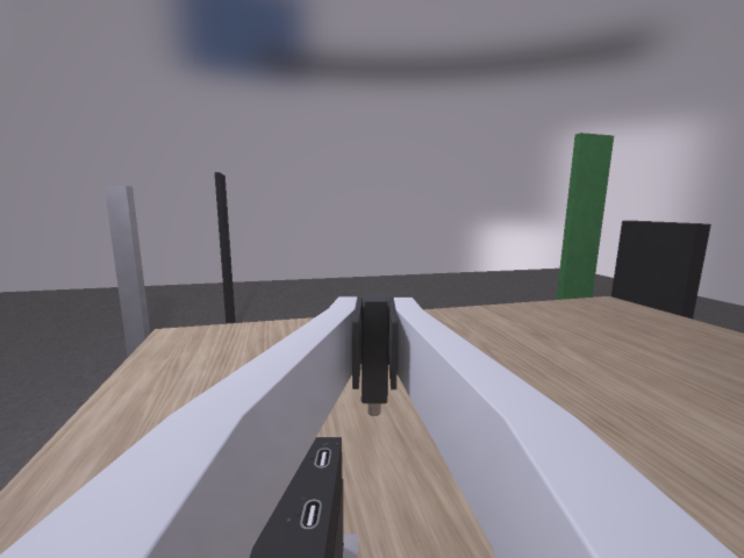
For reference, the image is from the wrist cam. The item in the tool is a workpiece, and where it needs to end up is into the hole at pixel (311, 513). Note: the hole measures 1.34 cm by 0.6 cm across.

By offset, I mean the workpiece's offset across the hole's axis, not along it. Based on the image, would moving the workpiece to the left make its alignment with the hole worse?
No
